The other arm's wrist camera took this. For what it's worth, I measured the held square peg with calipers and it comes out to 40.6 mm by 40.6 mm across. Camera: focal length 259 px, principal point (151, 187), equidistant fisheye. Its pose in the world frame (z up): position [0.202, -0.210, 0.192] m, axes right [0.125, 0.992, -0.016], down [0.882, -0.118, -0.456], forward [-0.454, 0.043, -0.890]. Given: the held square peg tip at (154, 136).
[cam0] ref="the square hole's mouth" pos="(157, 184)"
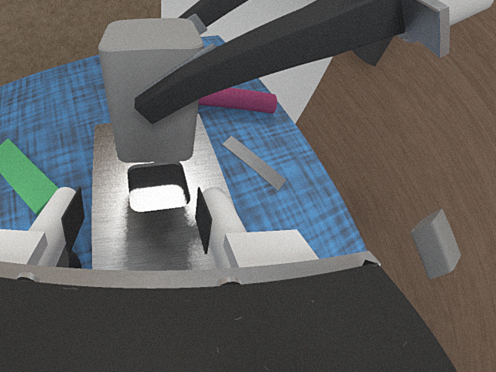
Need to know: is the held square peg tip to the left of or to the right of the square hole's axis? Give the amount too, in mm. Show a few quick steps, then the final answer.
Tip at (154, 136), square hole at (157, 184)
Gap along the axis ≈ 43.5 mm
Pushed straight in, it lands at (156, 183)
Its miss has a component of 1.4 px left
Scale that way ≈ 1.44 px/mm
Offset = 1.4 / 1.44 = 1.0 mm
Answer: 1.0 mm left
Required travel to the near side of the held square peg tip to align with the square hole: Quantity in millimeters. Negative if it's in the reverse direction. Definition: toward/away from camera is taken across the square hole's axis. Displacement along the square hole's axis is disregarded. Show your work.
Tip at (154, 136), square hole at (157, 184)
Gap along the axis ≈ 43.5 mm
Pushed straight in, it lands at (156, 183)
Its miss has a component of 0.7 px to the far side
Scale that way ≈ 1.14 px/mm
Offset = 0.7 / 1.14 = 0.6 mm
Answer: 0.6
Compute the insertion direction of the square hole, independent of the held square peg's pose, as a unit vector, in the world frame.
[0.17, 0.00, -0.99]
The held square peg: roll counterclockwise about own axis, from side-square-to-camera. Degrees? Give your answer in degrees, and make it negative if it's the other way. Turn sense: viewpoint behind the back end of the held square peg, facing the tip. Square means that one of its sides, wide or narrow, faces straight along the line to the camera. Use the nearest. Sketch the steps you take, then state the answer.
Across its tip, its midline runs from (120, 138) to (188, 136)
Square to the camera, that would run from (120, 138) to (188, 135)
So it's rolled about 1° clockwise
Answer: -1
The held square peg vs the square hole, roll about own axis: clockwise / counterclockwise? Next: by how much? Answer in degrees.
7° clockwise
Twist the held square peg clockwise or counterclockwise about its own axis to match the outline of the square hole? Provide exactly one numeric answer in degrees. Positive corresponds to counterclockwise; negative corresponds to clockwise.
7
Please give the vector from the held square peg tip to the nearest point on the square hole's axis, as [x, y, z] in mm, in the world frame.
[0.7, 0.9, 0.1]
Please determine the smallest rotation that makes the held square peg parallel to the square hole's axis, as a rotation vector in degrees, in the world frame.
[0, 0, 0]
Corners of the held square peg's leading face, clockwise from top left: (122, 117), (185, 115), (192, 161), (117, 163)
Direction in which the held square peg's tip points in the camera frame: [0.04, 0.60, 0.80]
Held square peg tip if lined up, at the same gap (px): (156, 137)
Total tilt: 0°
